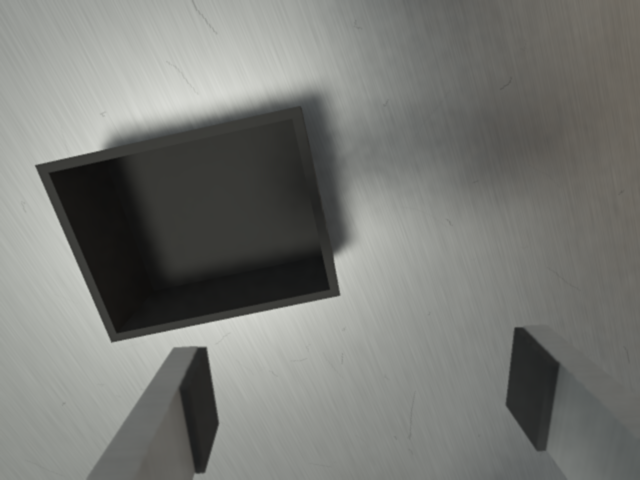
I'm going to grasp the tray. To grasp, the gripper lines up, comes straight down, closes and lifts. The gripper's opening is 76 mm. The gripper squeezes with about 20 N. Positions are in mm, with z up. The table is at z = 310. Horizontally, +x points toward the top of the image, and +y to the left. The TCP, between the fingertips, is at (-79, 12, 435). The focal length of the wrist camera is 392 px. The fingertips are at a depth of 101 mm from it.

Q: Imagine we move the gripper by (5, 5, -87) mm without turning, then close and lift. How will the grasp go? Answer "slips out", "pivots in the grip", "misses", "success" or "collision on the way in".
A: success

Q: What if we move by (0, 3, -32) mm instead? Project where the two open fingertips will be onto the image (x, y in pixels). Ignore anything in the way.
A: (225, 323) and (452, 309)

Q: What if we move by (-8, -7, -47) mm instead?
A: (263, 320) and (464, 308)

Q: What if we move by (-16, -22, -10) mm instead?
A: (301, 406) and (556, 390)

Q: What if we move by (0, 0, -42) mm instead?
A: (240, 307) and (451, 295)

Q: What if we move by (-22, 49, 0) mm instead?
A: (38, 456) and (320, 438)

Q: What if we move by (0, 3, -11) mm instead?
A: (212, 360) and (480, 344)

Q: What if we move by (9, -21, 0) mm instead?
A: (293, 353) and (593, 335)

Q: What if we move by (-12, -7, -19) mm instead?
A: (252, 375) and (493, 360)
